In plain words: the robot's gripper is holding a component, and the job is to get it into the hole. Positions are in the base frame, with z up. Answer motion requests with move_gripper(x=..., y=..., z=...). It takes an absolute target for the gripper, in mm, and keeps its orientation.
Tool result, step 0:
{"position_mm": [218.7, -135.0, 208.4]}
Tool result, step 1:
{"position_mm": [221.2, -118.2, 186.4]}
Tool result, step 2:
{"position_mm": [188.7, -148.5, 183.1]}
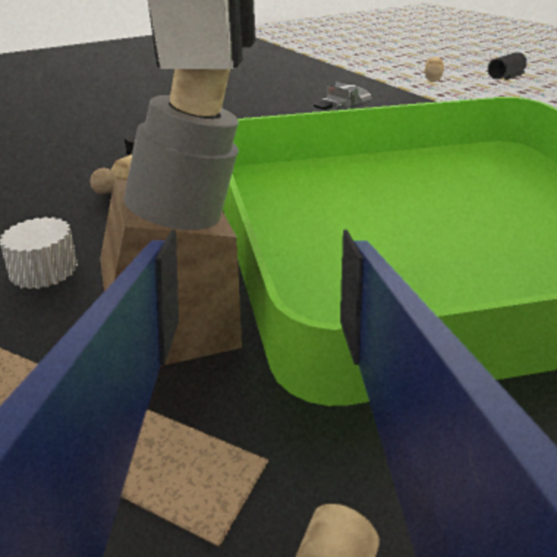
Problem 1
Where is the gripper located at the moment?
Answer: [188.7, -148.5, 183.1]
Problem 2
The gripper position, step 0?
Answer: [218.7, -135.0, 208.4]
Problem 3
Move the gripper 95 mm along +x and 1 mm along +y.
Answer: move_gripper(x=283.7, y=-147.5, z=183.1)
